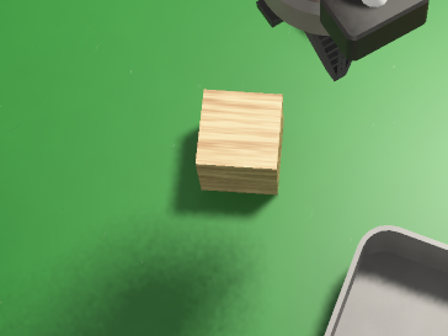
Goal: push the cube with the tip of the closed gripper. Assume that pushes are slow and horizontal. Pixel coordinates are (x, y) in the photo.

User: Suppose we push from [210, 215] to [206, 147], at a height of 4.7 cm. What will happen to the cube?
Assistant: It slides, and turns clockwise by about 25° (seen from above).
